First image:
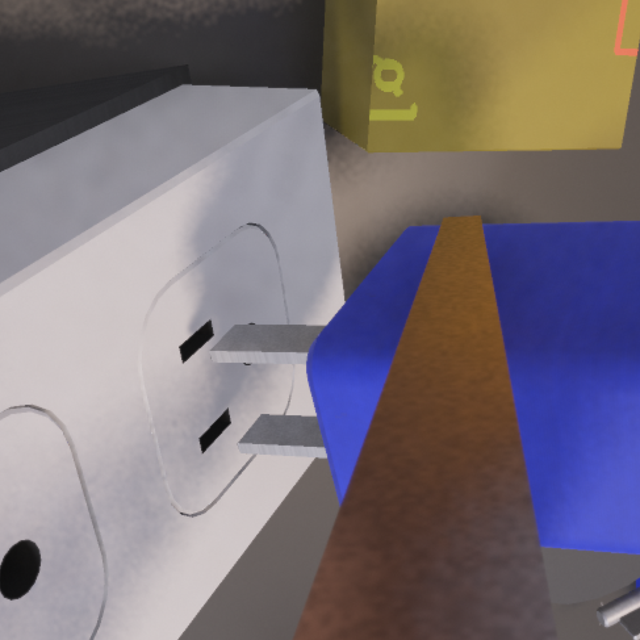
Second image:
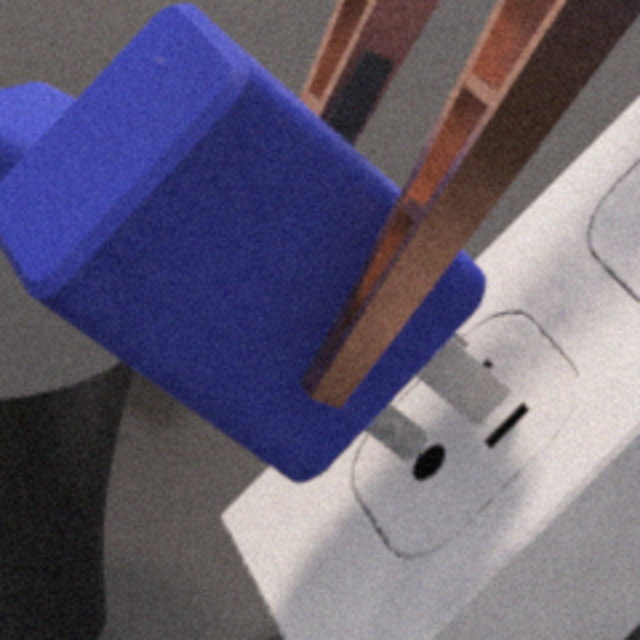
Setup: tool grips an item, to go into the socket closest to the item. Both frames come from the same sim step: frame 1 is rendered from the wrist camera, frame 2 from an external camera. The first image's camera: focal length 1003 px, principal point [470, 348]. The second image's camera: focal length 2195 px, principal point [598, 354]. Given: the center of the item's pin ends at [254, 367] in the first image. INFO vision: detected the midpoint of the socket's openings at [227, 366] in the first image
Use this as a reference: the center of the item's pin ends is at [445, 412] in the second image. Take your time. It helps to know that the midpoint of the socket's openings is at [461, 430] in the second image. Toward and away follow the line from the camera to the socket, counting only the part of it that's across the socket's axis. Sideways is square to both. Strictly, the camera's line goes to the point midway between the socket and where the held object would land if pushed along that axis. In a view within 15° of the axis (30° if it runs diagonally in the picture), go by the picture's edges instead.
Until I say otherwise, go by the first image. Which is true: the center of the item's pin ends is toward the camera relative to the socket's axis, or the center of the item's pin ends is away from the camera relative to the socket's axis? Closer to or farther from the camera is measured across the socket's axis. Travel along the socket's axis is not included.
Toward
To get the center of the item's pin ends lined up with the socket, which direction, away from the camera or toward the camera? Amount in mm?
Away, 0.9 mm
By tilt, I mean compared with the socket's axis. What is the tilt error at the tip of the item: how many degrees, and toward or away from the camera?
2° away from the camera
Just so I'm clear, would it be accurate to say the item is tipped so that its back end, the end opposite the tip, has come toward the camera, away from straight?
Yes
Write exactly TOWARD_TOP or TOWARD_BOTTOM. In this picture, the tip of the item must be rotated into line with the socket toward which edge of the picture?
TOWARD_TOP
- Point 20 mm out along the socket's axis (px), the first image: [375, 384]
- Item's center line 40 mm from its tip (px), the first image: [572, 374]
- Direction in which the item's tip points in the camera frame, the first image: [-0.95, -0.02, 0.31]
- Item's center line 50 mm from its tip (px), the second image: [179, 199]
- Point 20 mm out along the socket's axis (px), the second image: [361, 344]
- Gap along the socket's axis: 4.3 mm
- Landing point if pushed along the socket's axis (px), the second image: [466, 430]
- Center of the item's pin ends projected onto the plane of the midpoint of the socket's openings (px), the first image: [224, 363]
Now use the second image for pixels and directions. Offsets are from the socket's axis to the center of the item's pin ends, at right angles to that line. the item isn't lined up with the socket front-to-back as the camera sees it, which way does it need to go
back, away from the camera
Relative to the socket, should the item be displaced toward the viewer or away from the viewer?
Away from the viewer
